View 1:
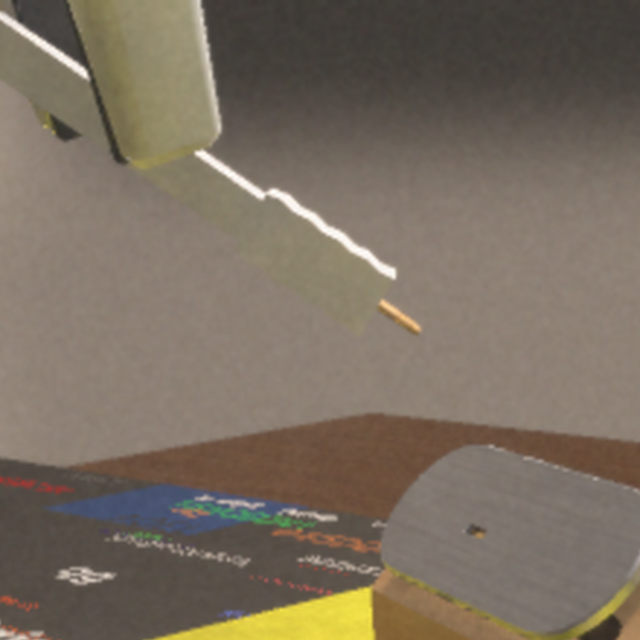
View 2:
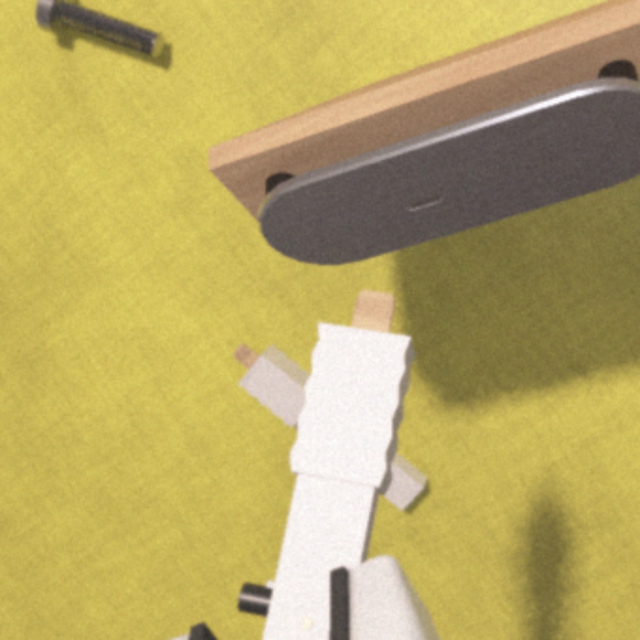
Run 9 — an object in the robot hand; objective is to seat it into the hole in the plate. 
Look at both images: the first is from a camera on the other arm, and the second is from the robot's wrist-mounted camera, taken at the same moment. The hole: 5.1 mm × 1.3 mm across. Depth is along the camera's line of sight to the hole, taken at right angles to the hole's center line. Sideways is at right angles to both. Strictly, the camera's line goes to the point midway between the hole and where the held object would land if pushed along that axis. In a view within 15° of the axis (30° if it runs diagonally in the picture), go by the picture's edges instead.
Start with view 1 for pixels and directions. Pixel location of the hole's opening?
[475, 531]
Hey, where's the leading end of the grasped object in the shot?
[418, 331]
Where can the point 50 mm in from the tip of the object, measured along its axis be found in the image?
[46, 76]
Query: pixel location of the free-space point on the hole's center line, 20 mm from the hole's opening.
[368, 429]
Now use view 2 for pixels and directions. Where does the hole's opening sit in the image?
[424, 203]
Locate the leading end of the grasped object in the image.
[377, 292]
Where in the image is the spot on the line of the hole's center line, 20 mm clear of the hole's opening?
[439, 326]
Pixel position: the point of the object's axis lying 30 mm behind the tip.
[327, 544]
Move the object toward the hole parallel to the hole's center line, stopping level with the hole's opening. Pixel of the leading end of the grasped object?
[365, 154]
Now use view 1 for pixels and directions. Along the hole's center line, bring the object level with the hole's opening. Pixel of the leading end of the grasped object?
[528, 444]
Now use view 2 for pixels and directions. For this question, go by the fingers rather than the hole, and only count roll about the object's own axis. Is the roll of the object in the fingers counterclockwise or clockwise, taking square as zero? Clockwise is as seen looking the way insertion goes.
clockwise
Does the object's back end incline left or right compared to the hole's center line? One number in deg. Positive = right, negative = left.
-16
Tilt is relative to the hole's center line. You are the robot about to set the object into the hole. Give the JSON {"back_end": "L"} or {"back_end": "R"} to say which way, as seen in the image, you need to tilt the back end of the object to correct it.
{"back_end": "R"}
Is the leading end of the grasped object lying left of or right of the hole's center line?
left
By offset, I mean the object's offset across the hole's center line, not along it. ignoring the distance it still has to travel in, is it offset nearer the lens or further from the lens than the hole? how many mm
nearer the lens, 12 mm
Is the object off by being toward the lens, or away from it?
Toward the lens, 12 mm.
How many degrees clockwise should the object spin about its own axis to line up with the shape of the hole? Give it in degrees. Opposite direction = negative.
-18
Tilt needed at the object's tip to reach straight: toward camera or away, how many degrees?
Away, 13°
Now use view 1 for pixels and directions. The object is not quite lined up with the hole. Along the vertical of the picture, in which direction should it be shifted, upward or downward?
Downward
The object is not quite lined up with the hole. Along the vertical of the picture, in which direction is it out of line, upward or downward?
Upward
